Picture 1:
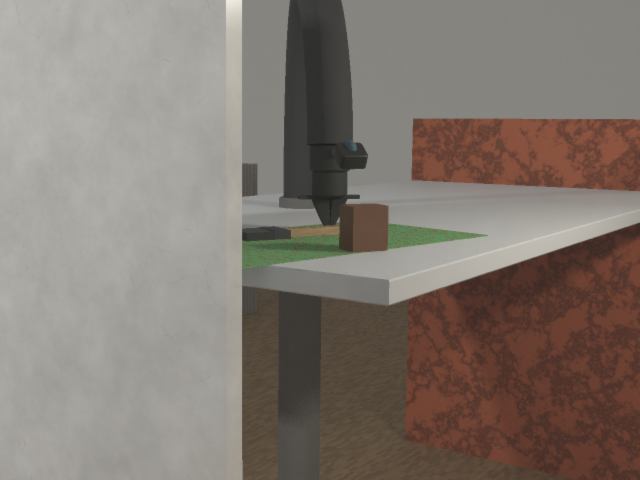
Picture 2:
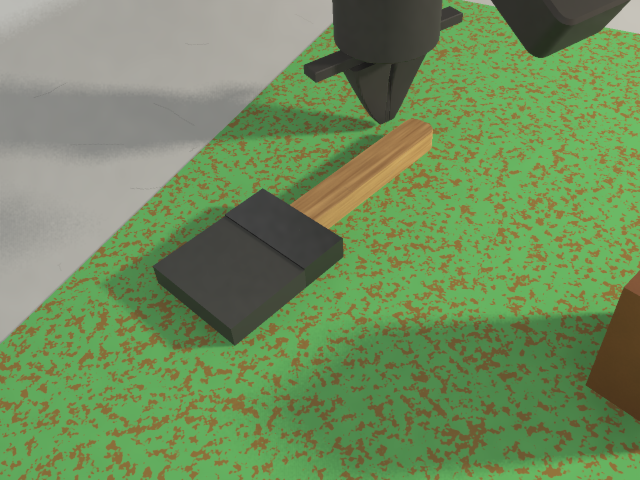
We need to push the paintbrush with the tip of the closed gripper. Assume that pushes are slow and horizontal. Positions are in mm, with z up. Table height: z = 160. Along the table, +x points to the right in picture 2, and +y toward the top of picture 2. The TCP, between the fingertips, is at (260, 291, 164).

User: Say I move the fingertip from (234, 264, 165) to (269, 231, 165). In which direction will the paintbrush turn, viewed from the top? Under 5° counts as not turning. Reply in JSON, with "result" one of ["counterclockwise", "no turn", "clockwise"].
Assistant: {"result": "clockwise"}
